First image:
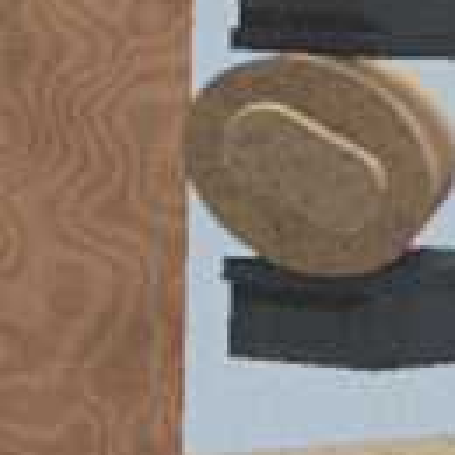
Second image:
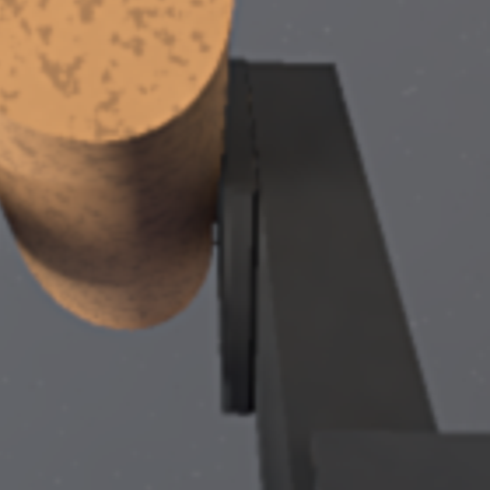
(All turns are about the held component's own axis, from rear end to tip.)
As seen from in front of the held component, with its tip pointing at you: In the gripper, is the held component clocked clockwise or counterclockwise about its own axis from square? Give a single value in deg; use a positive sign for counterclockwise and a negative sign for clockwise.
-28
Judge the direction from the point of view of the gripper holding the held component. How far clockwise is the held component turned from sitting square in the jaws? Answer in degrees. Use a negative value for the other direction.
-28
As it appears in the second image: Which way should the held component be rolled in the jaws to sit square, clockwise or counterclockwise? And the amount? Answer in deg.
Clockwise, 28°
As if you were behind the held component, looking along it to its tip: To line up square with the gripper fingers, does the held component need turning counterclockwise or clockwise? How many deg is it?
Clockwise, 28°
